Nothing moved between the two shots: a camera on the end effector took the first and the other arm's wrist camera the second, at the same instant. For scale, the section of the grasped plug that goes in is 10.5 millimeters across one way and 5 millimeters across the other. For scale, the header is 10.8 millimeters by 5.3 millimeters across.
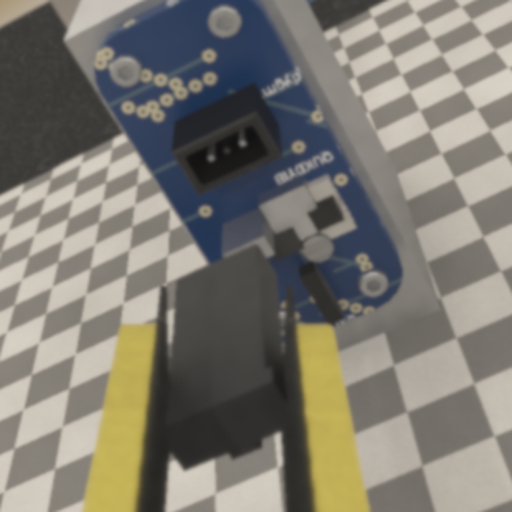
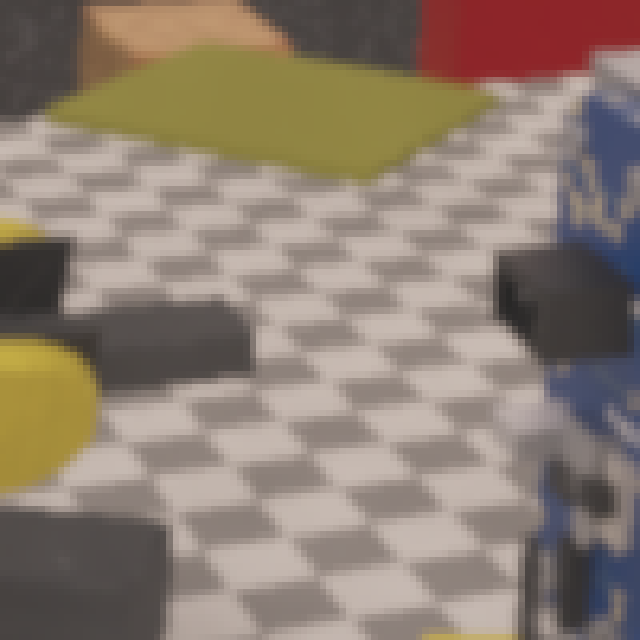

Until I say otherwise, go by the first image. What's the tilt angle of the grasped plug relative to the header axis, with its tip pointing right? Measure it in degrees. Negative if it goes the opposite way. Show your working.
Tip at [226, 277]
20 mm back along its center line: [227, 399]
If it were straight, that would be at [225, 399]
The difference has a component of 1.4 px right
At about 10.65 px/mm, that's 1.4 / 10.65 = 0.1 mm
Its back end leans asin(0.1 / 20) = 0° that way
Answer: 0
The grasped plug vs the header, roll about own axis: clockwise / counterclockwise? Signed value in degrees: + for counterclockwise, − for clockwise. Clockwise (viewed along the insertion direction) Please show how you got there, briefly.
Across its tip, its midline runs from [185, 295] to [267, 258]
Matched to the header, that would run from [185, 295] to [267, 258]
So it's rolled about 0°
Answer: 0
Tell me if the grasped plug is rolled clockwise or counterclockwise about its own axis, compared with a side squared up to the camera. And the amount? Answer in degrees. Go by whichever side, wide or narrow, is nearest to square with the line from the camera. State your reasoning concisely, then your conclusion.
Across its tip, its midline runs from [185, 295] to [267, 258]
Square to the camera, that would run from [179, 277] to [272, 276]
So it's rolled about 28° counterclockwise
Answer: counterclockwise, 28°
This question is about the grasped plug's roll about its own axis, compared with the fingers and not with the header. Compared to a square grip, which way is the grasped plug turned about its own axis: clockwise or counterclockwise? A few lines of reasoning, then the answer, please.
Across its tip, its midline runs from [185, 295] to [267, 258]
Square in the fingers, that would run from [179, 276] to [272, 277]
So it's rolled about 28° counterclockwise
Answer: counterclockwise
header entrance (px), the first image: [226, 155]
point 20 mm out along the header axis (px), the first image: [226, 232]
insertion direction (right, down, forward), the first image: [0.01, -0.40, 0.92]
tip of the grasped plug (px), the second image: [240, 335]
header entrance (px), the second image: [515, 307]
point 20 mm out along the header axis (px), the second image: [330, 326]
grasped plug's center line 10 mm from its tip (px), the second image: [141, 346]
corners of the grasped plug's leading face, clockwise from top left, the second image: [225, 293], [257, 331], [256, 379], [224, 339]
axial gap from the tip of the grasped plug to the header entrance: 29.3 mm
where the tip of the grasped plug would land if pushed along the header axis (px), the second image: [514, 306]
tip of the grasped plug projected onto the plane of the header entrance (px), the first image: [226, 155]
